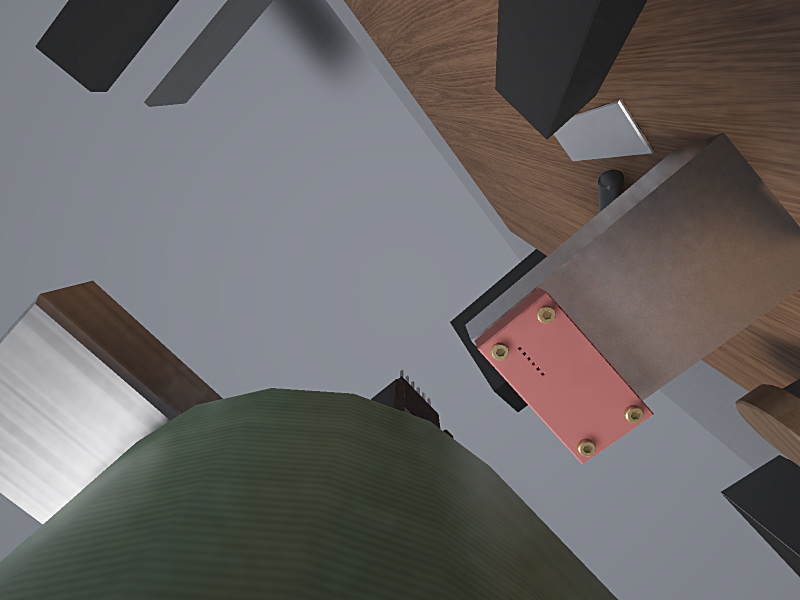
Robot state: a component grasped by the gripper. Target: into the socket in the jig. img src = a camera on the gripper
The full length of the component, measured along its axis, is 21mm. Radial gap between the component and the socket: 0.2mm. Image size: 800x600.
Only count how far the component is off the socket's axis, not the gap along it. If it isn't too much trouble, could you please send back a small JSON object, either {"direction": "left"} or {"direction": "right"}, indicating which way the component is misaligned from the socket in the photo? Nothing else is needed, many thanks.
{"direction": "left"}
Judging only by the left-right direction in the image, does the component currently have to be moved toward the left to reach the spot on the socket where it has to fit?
No
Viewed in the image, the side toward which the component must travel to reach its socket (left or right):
Right
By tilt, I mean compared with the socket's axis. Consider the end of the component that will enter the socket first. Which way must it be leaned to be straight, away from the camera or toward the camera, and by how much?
Away from the camera, 6°
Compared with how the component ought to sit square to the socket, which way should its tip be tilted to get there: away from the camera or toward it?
Away from the camera
